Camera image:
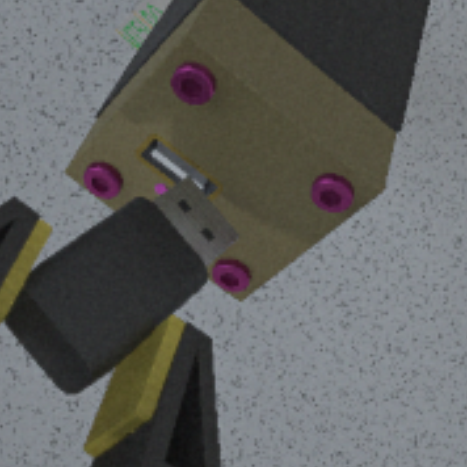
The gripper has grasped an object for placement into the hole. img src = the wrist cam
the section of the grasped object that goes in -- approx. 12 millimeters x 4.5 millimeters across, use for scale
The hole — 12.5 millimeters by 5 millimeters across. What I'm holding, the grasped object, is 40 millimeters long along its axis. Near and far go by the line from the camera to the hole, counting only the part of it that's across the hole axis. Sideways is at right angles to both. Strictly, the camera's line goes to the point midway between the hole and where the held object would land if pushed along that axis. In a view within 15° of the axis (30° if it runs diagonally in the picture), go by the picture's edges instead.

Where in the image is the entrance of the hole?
(178, 171)
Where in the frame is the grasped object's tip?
(207, 212)
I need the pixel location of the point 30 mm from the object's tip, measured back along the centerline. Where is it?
(90, 305)
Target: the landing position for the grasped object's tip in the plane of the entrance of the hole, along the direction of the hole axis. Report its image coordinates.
(217, 188)
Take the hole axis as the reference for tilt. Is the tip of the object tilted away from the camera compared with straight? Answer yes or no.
yes
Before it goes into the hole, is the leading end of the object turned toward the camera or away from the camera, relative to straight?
away
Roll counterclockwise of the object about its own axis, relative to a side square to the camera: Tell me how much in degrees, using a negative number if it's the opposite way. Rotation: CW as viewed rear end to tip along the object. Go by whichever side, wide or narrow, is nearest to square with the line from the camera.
3
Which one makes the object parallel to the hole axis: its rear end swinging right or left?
Right
